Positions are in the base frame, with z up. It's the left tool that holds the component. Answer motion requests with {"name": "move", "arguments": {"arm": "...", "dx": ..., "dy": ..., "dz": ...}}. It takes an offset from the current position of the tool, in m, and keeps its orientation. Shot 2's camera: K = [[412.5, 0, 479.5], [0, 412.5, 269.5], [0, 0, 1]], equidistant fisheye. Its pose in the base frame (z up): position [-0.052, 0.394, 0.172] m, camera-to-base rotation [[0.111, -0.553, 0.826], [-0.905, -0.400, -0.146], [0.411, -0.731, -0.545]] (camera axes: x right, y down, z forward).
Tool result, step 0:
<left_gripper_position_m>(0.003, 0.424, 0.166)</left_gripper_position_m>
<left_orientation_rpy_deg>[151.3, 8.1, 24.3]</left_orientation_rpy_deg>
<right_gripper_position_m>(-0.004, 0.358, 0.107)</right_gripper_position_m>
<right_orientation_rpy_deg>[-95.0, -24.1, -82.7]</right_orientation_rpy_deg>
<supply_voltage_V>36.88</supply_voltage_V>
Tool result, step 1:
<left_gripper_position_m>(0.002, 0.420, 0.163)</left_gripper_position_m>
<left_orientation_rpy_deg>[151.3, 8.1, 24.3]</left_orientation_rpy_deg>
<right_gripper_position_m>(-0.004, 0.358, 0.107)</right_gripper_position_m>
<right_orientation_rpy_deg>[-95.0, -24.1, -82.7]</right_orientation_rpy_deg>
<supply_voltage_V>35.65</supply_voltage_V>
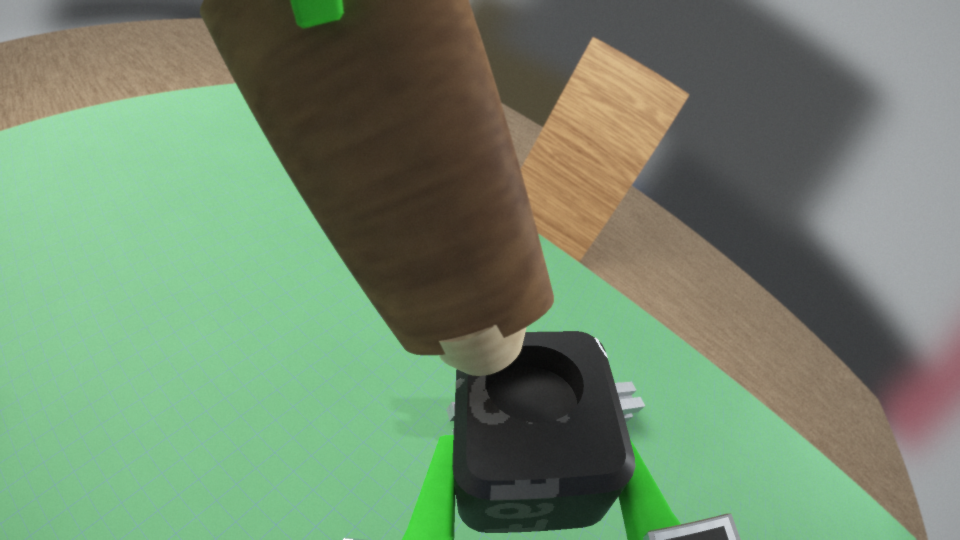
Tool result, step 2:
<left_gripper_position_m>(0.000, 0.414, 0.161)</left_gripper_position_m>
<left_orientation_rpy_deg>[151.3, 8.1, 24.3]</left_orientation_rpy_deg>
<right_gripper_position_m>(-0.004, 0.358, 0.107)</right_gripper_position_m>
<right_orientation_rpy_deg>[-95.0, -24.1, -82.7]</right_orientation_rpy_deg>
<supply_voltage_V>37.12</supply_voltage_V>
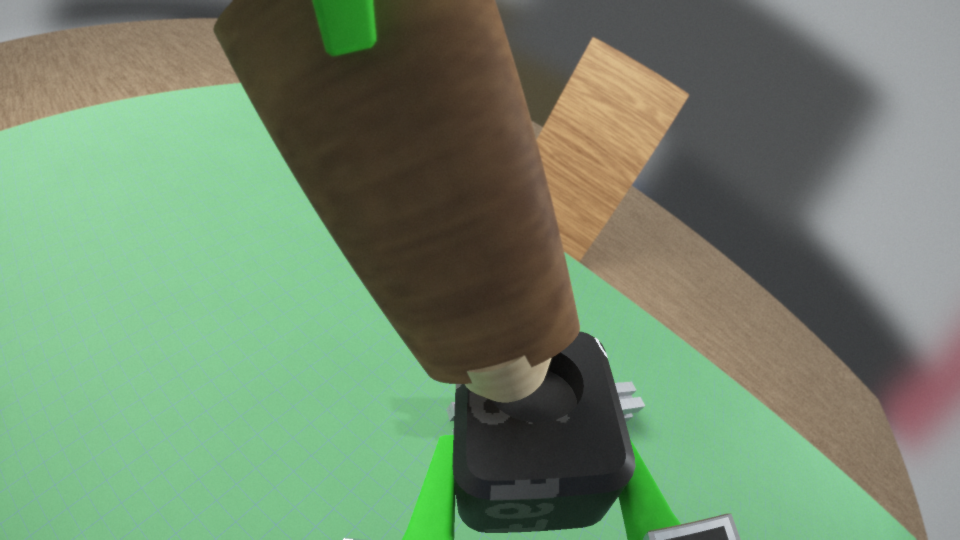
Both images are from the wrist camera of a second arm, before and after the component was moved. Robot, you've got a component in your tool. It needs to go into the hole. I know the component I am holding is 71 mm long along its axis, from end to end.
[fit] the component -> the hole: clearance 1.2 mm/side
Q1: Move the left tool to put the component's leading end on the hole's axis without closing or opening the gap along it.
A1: {"name": "move", "arguments": {"arm": "left", "dx": 0.002, "dy": -0.004, "dz": 0.002}}
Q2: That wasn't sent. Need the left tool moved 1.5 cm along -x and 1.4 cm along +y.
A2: {"name": "move", "arguments": {"arm": "left", "dx": -0.015, "dy": 0.014, "dz": 0.000}}
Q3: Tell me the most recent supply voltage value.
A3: 37.12 V
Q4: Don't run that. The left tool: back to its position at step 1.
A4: {"name": "move", "arguments": {"arm": "left", "dx": 0.002, "dy": 0.006, "dz": 0.002}}
